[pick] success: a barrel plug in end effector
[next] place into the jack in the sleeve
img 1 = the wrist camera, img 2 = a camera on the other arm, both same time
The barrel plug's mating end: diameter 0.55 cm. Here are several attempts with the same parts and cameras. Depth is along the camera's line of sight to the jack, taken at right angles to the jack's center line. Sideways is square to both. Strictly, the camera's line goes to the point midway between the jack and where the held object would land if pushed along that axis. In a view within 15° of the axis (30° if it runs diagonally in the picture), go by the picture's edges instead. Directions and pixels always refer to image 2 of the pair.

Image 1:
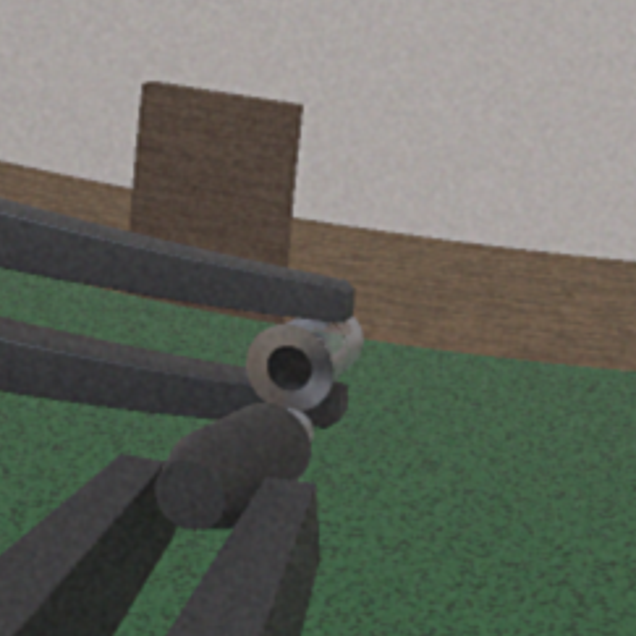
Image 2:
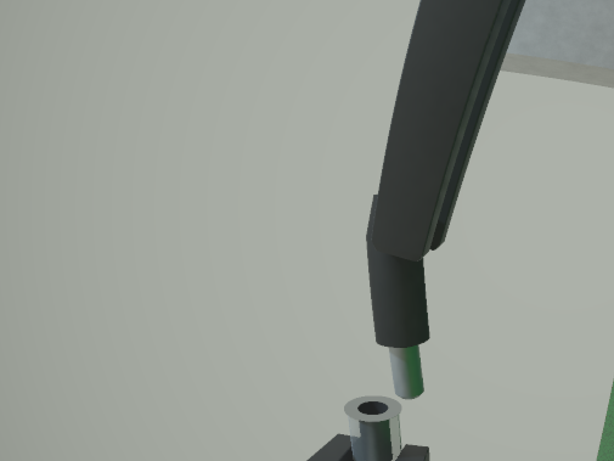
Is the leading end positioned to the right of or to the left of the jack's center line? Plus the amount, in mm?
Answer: right, 7.1 mm
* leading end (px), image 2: (410, 395)
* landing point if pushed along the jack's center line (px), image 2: (411, 409)

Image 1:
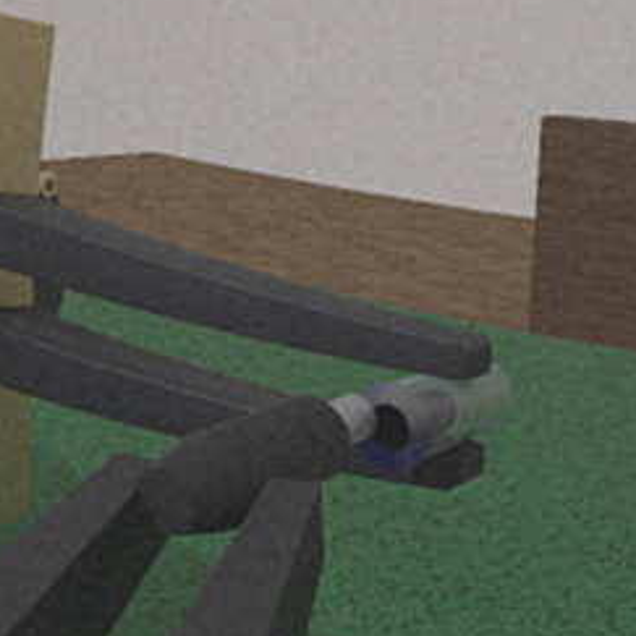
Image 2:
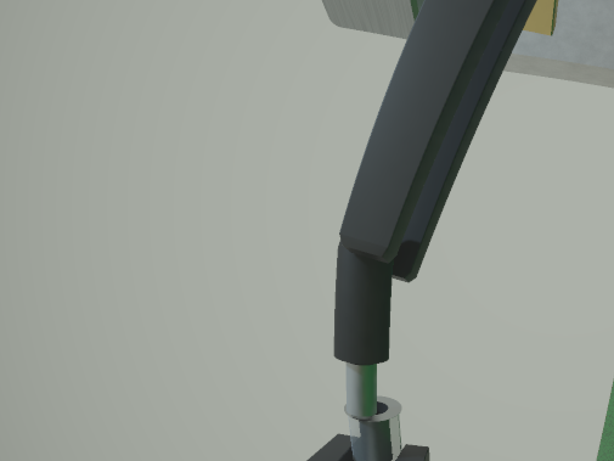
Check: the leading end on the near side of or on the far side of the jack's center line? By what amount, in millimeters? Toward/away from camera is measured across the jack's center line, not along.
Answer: near side, 3.5 mm
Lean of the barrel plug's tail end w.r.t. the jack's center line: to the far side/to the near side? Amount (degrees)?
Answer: far side, 5 degrees
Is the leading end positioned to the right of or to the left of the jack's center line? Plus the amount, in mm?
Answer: left, 2.2 mm
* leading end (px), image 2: (361, 415)
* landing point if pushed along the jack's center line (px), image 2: (362, 417)

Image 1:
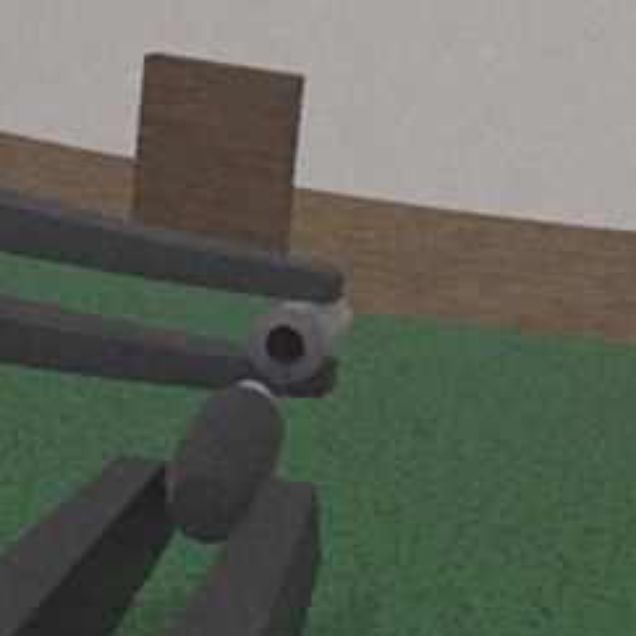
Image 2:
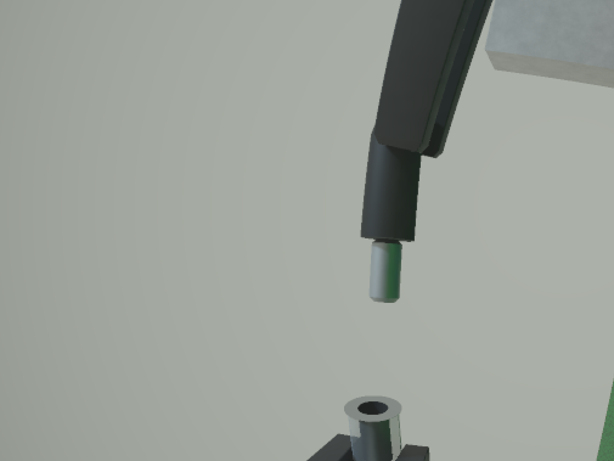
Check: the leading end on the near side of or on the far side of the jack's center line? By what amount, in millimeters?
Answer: far side, 0.4 mm
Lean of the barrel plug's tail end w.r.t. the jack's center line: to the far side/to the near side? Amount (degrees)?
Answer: far side, 10 degrees
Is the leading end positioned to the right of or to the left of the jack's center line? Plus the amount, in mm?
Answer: right, 3.1 mm
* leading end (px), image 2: (384, 301)
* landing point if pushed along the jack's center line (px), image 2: (389, 406)
